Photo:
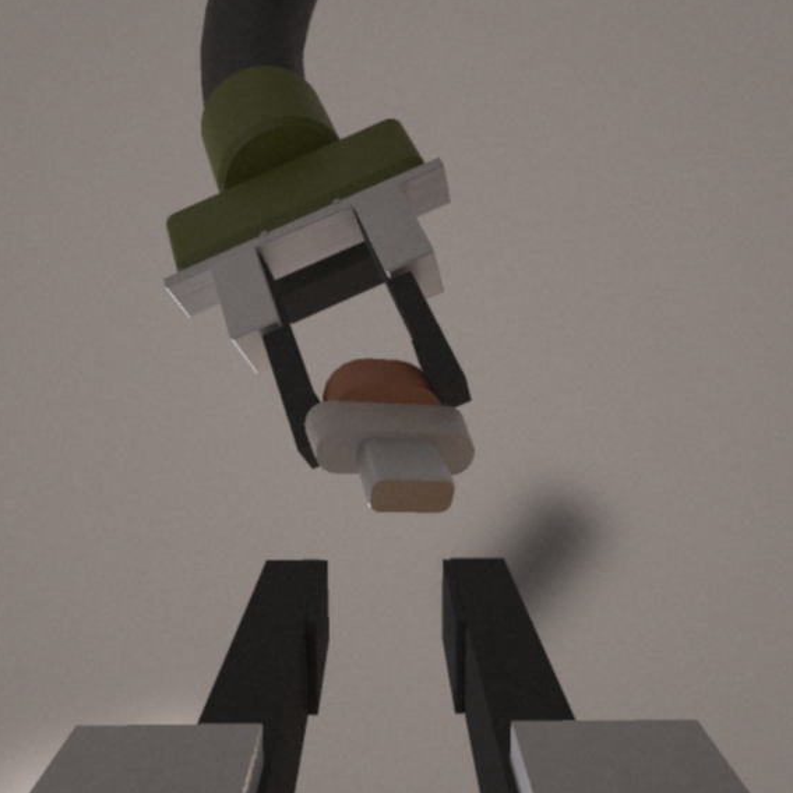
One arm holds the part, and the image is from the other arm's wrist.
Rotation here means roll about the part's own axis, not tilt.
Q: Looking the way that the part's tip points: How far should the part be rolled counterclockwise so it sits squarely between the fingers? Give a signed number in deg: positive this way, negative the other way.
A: -29.1

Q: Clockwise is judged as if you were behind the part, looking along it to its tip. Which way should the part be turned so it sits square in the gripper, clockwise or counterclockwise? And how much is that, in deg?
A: Clockwise, 29.1 degrees

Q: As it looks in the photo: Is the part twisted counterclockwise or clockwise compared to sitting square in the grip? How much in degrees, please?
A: Clockwise, 29.1 degrees

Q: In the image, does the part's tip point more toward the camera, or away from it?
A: Toward

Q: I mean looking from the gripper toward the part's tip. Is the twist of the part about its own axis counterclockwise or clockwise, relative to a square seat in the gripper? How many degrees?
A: Counterclockwise, 29.1 degrees
